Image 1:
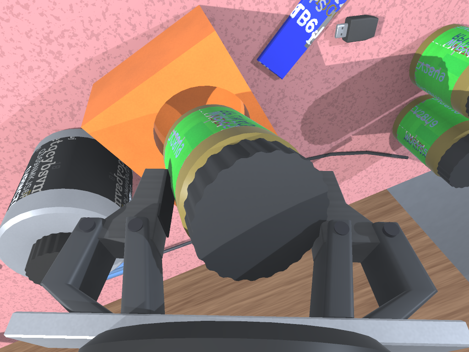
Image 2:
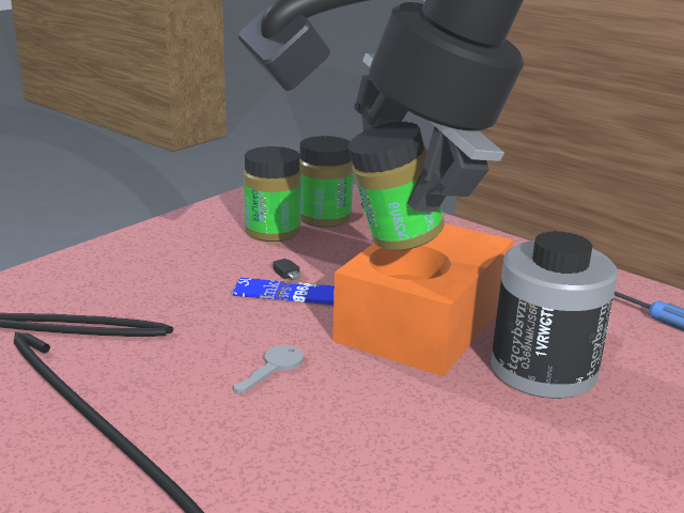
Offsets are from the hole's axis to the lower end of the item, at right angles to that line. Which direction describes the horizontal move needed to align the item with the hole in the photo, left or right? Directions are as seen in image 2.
Right
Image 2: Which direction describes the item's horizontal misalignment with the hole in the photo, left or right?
Left
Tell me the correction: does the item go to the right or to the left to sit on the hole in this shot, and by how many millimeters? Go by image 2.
To the right, 2 millimeters
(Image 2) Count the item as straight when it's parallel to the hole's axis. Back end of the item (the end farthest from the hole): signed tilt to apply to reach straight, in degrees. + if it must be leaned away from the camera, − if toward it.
5.6°
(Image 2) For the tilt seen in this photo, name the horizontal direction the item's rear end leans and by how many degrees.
Left, 16.7°
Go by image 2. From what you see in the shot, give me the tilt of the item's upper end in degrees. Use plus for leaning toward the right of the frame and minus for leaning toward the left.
-16.7°
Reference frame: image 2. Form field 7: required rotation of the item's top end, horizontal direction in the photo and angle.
Right, 16.7°
